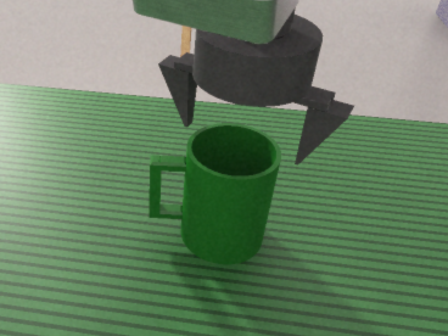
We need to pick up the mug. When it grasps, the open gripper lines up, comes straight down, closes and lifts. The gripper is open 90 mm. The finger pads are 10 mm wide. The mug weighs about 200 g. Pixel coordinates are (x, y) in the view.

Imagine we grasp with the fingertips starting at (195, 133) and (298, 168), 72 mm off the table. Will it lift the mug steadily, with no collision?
No.
